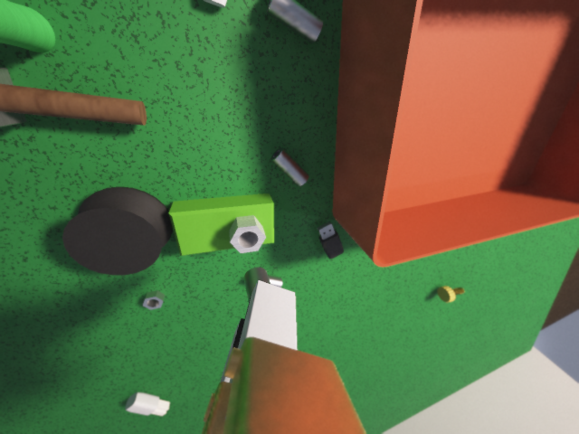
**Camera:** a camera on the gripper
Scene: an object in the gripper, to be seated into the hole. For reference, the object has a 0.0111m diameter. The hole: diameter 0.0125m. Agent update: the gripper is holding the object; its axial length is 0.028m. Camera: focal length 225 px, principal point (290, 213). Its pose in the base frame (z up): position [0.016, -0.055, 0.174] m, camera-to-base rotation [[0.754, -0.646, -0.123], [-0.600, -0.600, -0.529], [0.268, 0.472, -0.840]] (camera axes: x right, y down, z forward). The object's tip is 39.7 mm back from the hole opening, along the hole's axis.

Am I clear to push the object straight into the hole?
Not yet. Swing the object's back end 3 degrees to the left, pivoting on its tip. Shift the object 6.5 mm away from the viewer. Then push it straight in.

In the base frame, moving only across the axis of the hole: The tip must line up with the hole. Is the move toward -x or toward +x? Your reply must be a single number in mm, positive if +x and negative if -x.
-3.8

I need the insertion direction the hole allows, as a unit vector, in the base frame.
[0.00, 0.00, -1.00]

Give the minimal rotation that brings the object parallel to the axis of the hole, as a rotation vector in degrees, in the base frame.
[0, -3, 0]
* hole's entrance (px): (248, 239)
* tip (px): (255, 276)
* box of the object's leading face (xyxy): [243, 267, 267, 285]
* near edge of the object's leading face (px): (253, 267)
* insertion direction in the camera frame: [-0.27, -0.47, 0.84]
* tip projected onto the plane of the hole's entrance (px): (246, 231)
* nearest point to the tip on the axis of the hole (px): (257, 286)
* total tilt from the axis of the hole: 3 degrees
